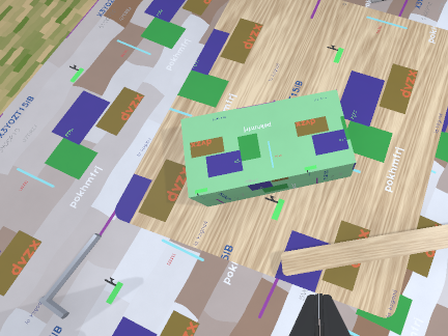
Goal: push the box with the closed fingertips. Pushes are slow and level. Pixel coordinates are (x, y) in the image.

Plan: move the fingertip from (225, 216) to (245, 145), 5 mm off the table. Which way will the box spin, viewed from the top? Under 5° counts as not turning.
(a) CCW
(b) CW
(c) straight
b
